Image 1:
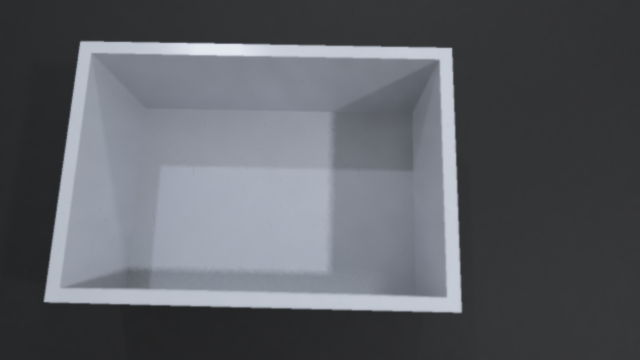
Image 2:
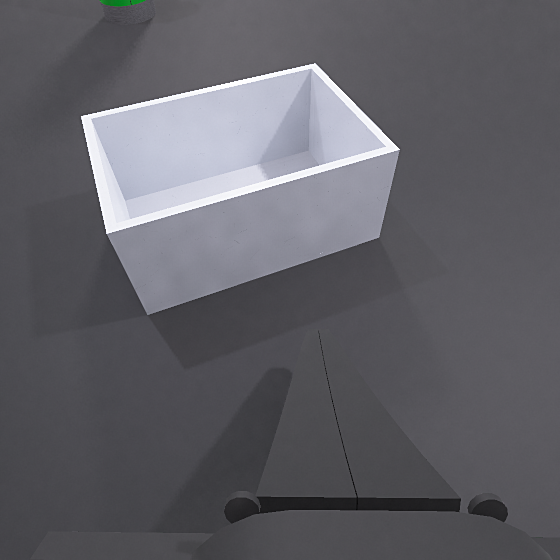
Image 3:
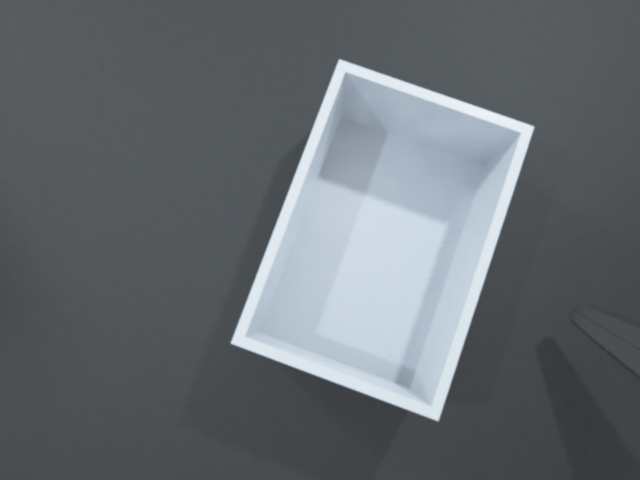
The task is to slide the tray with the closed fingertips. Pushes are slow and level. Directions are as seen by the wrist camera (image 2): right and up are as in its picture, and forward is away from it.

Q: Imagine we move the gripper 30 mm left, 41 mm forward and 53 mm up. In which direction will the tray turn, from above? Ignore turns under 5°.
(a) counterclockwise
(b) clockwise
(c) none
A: c

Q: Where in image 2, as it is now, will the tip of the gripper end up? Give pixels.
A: (247, 211)

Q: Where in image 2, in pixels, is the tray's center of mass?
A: (238, 189)

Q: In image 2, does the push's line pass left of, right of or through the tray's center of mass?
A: Through it

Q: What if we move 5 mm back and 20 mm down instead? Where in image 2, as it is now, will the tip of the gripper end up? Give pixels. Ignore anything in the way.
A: (319, 390)

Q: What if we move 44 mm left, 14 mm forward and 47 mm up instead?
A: (208, 215)

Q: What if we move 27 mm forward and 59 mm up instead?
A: (312, 190)

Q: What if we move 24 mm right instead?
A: (380, 333)

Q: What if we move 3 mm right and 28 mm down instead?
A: (326, 406)
